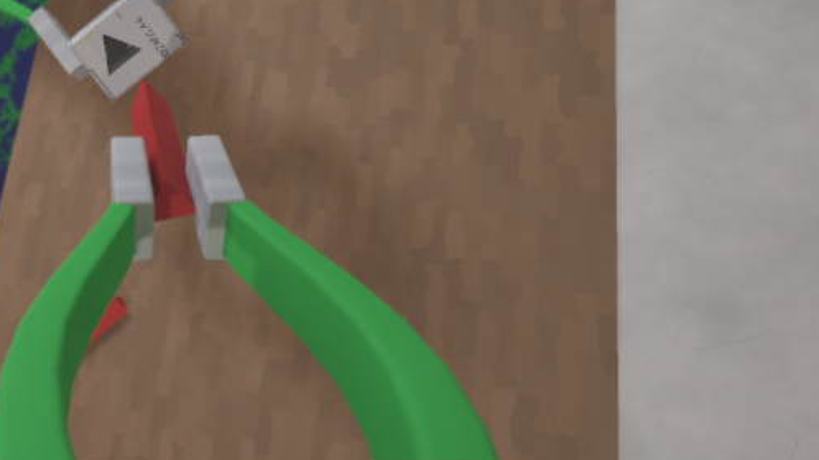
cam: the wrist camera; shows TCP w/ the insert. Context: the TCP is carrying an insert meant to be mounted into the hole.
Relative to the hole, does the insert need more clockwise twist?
No.

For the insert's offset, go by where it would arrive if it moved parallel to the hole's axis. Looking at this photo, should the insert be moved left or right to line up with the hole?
It should be moved left.

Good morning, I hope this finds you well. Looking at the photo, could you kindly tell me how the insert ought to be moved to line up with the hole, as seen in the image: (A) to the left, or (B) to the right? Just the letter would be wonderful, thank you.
A

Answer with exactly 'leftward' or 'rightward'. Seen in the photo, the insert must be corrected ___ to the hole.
leftward

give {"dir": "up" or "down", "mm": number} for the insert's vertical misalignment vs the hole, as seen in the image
{"dir": "down", "mm": 13.5}

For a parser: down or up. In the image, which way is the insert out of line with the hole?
down

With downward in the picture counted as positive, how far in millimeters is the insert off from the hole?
+13.5 mm

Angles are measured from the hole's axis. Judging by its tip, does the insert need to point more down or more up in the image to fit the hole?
down

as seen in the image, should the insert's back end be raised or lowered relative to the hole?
it should be raised.
